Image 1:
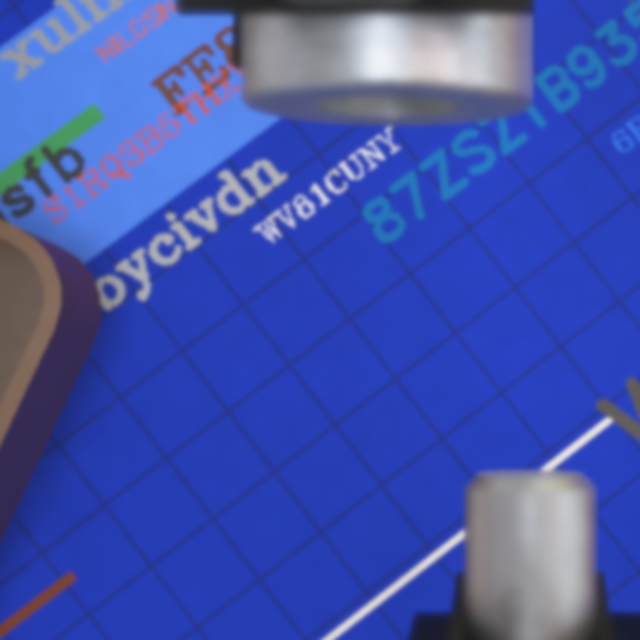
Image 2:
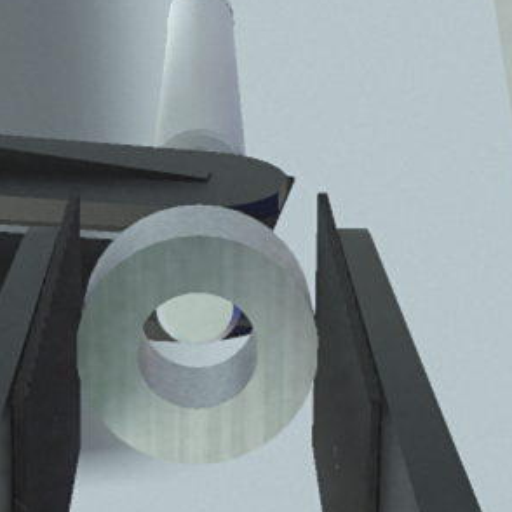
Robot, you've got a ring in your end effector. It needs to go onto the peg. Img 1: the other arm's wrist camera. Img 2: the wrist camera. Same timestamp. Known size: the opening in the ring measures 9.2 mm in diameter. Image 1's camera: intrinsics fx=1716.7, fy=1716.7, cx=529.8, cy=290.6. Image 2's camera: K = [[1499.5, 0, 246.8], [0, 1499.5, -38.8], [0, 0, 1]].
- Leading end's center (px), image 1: (388, 107)
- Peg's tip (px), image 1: (530, 473)
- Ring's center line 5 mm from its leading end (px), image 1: (388, 28)
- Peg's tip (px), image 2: (198, 308)
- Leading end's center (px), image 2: (197, 312)
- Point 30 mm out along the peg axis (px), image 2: (197, 459)
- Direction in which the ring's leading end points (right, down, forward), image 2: [-0.03, -0.16, 0.99]
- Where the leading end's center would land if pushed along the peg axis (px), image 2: (198, 218)
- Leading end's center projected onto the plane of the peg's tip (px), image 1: (386, 473)

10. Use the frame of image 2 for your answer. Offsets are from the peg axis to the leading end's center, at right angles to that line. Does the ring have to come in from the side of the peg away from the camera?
No

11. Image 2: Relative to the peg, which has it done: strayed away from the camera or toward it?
toward
